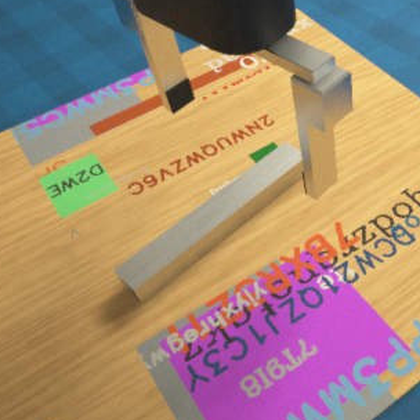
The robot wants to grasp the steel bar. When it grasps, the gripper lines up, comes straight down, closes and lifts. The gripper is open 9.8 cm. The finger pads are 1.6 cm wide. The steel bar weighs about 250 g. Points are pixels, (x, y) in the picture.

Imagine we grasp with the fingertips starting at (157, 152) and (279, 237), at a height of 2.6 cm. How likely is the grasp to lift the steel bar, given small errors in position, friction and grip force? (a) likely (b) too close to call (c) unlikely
c
